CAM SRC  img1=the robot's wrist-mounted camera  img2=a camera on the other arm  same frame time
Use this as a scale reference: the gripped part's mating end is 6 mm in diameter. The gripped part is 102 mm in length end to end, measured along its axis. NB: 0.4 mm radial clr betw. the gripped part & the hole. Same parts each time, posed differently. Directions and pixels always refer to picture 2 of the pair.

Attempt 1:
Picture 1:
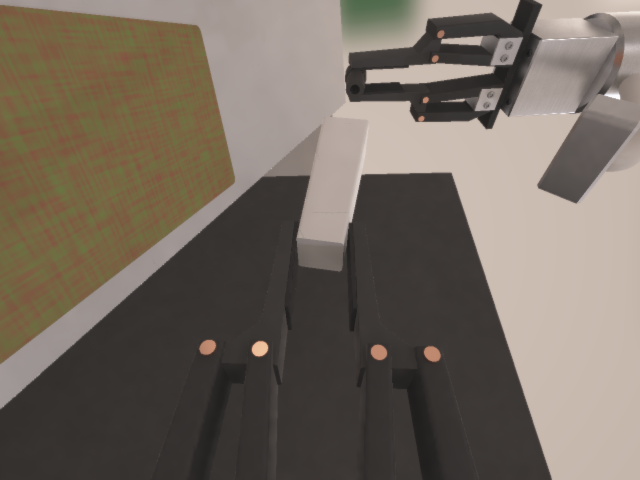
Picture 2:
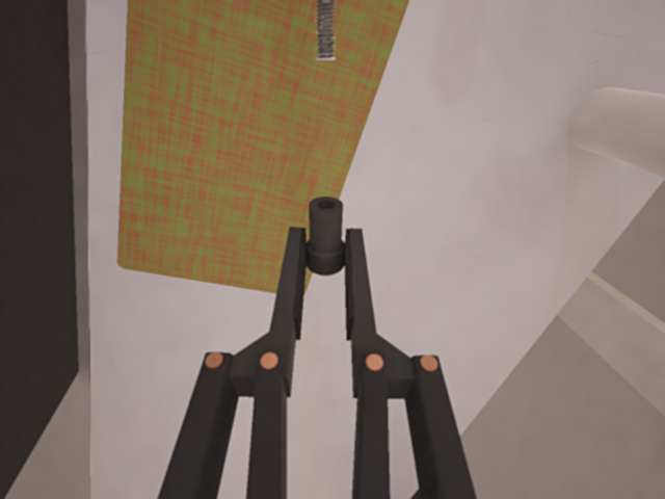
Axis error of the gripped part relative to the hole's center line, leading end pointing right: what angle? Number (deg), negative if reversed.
1.5
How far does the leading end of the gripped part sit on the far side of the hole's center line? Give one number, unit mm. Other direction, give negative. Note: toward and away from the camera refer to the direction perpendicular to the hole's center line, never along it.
2.9
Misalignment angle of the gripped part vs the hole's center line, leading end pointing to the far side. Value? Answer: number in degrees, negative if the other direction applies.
-4.1
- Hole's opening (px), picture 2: x=326, y=204
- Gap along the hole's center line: 46.7 mm

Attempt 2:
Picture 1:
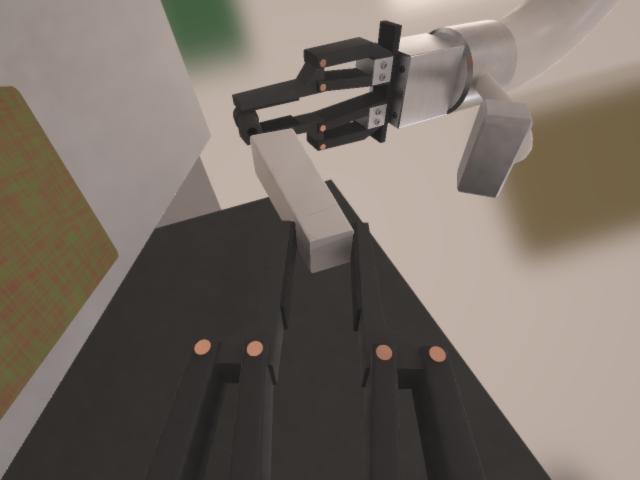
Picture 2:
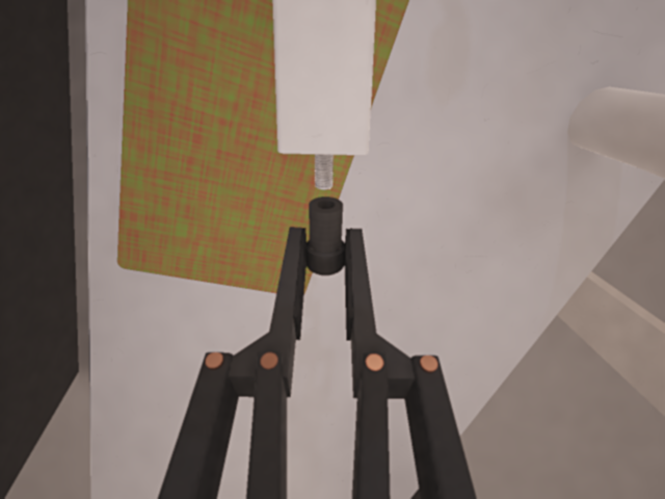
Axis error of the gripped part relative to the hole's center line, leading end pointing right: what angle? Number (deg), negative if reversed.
-0.1
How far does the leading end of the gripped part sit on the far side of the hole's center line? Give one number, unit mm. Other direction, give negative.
-6.8
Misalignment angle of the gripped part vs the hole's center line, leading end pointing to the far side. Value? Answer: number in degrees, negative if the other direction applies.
2.4
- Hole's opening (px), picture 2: x=326, y=204
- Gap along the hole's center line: 10.8 mm

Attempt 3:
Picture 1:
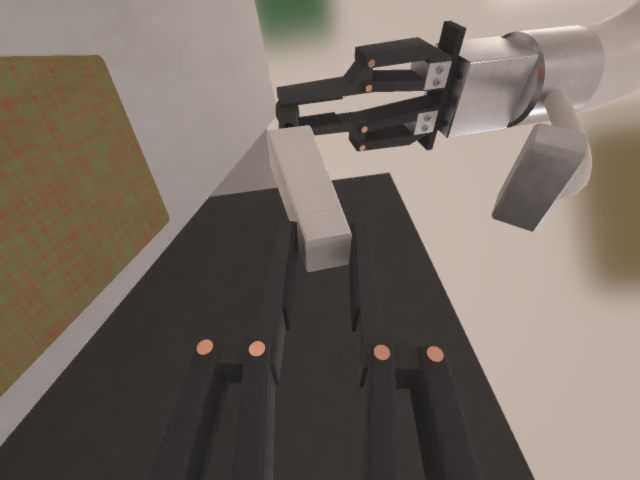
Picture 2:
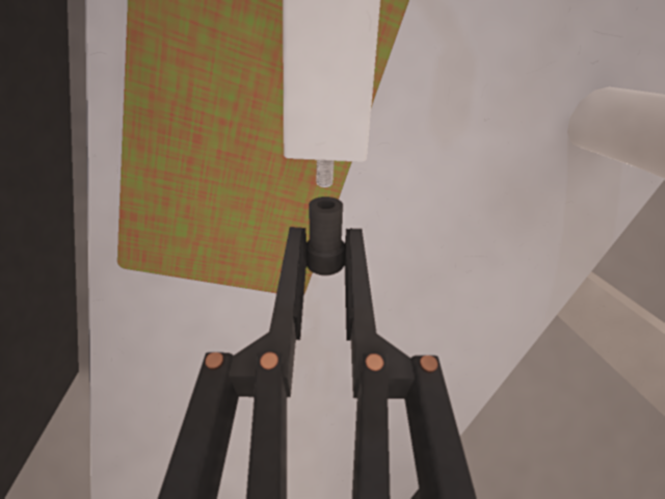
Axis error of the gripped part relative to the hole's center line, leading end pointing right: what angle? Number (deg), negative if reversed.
-1.6
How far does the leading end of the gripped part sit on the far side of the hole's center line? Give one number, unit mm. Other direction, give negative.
2.5
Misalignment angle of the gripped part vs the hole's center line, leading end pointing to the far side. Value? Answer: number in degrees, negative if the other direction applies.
7.8
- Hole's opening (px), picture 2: x=326, y=204
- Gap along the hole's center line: 7.5 mm
